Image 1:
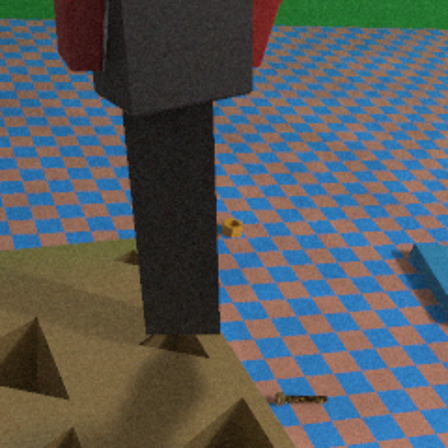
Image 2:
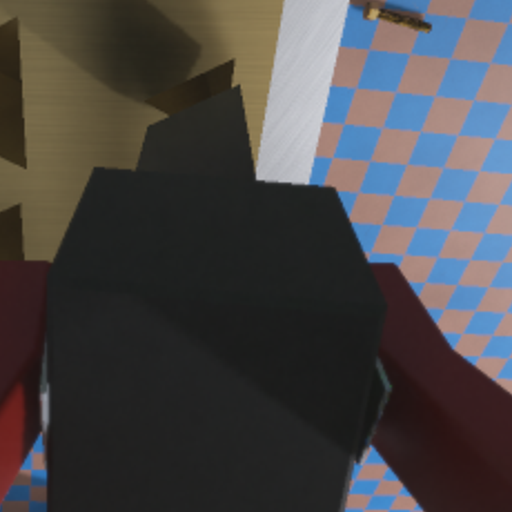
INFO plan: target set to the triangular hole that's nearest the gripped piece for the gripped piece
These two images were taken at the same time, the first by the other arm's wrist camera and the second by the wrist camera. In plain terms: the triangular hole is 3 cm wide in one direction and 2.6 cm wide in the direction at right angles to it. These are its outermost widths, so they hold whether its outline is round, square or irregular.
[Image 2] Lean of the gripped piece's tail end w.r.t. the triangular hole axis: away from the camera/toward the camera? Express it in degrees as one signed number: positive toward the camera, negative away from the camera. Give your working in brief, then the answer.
If it were straight, the gripped piece would be seen about 32° from end-on
It's seen about 18° from end-on
Its tail end leans 32 - 18 = 14° toward the camera, so its leading end points away from the camera
So: 14

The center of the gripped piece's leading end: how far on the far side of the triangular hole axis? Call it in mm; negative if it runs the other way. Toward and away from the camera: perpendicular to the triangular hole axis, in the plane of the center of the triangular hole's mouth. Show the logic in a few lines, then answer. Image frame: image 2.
Image 2: leading end at (205, 129), triangular hole at (200, 102)
Image 1: leading end at (185, 325), triangular hole at (177, 338)
Let g be the gap along the axis, d the offset away from image 2's camera, and s the offset to the right in image 2
s ≈ -0.4 mm
In image 2 it looks 8.0 mm out along the axis: 0.5 g + 0.87 d = 8.0
In image 1 it looks 5.6 mm out along the axis: 0.79 g - 0.44 d + 0.43 s = 5.6
Solving: g = 9.4 mm, d = 3.8 mm
So: 3.8

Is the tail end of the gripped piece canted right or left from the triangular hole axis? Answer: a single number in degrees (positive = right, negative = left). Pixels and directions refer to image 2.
-4
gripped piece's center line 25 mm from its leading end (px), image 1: (181, 266)
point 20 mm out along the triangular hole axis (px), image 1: (184, 298)
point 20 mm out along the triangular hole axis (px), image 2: (208, 137)
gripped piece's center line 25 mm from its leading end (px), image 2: (205, 160)
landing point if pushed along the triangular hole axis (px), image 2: (202, 113)
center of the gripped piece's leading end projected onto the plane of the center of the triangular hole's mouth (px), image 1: (182, 344)
